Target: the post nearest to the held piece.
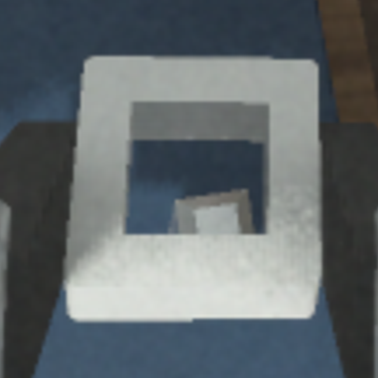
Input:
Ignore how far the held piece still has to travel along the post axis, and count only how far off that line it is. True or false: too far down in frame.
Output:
False
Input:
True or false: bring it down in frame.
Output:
True
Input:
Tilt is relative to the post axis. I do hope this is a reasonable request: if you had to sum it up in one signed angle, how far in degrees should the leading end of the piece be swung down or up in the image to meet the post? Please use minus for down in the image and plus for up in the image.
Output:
+10°
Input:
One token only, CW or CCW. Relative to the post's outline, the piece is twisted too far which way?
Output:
CW
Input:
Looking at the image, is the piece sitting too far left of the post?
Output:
Yes
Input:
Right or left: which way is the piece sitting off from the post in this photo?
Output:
left
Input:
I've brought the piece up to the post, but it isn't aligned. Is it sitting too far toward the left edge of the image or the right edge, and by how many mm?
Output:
The left edge, 2.9 mm
